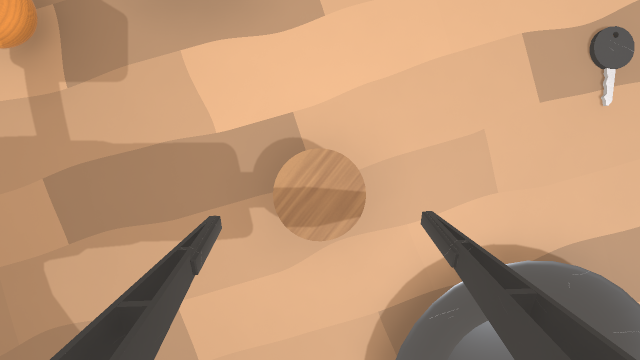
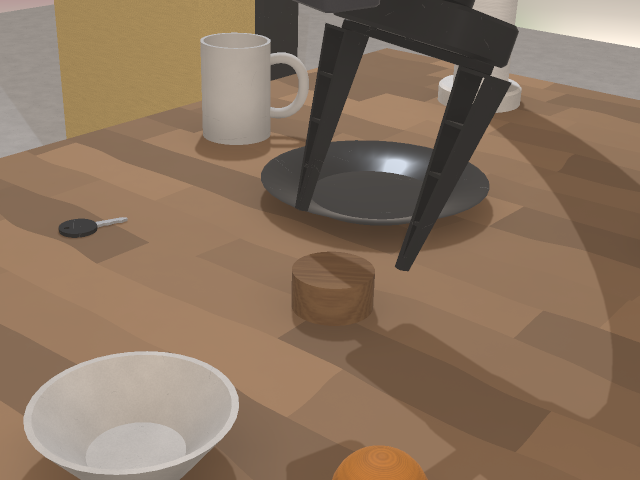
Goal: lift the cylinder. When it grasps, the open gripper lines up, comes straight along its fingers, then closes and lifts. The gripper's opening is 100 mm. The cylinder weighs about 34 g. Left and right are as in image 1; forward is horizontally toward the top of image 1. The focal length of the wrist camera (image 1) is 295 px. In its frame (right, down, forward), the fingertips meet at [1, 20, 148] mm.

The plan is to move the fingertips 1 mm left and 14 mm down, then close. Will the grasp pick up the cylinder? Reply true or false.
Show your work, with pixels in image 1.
Open fingertips: [227, 216] and [409, 213]
Their height above the table: 31 mm
Way in: clear.
Between the pads: nothing. They close 5 mm short of it.
Answer: false
